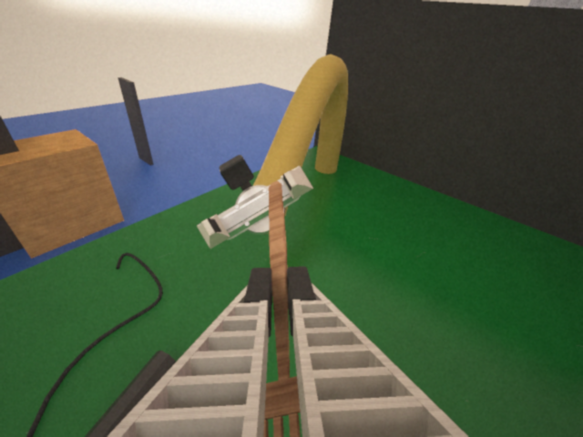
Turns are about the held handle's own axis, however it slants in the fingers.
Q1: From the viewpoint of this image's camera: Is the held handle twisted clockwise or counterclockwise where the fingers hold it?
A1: counterclockwise
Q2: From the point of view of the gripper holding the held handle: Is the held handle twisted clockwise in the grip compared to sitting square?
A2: no
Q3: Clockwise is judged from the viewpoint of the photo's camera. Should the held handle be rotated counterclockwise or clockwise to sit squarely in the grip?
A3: clockwise
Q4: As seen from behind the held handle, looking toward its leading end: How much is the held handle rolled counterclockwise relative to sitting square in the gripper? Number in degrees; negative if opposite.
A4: 24.8
